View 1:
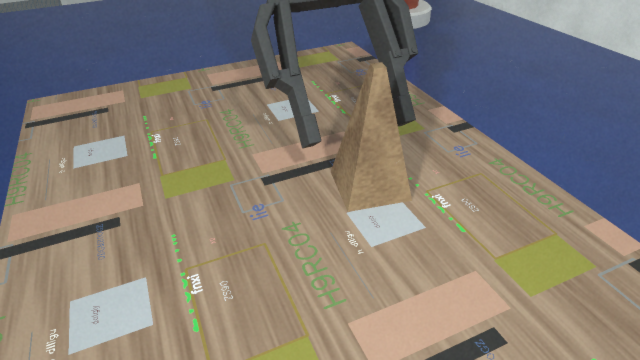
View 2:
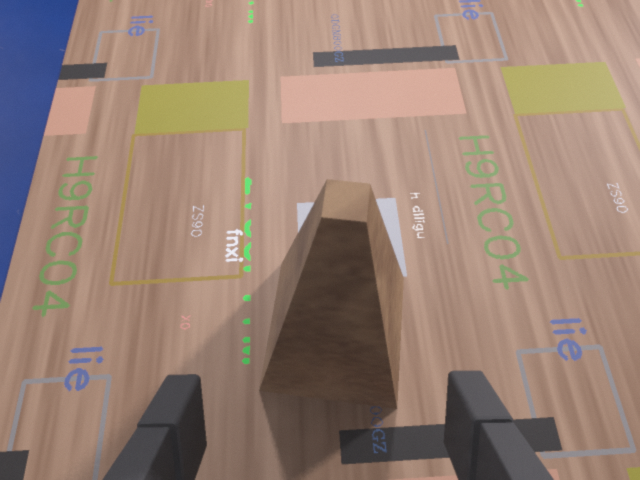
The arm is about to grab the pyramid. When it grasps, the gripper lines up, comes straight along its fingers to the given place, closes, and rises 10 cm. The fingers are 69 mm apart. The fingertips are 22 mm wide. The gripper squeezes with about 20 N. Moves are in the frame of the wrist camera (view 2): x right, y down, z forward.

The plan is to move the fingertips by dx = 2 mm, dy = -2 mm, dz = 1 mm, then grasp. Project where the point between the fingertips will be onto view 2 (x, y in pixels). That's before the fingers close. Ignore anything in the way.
(332, 401)

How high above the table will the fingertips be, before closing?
27 mm

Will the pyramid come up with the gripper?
No

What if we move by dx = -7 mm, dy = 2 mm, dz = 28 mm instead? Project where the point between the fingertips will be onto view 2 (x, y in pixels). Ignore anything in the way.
(302, 384)

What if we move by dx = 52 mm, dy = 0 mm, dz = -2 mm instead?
(509, 412)

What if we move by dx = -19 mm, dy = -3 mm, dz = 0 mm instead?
(259, 398)

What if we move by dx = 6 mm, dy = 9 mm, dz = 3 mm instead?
(344, 436)

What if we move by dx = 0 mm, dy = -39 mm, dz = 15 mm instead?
(324, 269)

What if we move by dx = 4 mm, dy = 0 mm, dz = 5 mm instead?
(338, 403)
